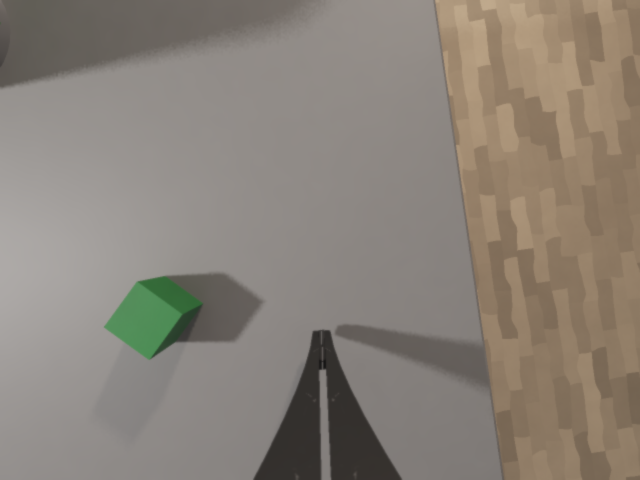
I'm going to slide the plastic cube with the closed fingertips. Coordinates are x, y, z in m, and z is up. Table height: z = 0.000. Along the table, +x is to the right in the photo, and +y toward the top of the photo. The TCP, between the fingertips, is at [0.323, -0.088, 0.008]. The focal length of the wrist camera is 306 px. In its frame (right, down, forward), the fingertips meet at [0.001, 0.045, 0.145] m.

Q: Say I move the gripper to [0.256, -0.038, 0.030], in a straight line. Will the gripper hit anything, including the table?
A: No

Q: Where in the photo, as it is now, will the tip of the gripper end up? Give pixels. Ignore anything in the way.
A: [155, 225]
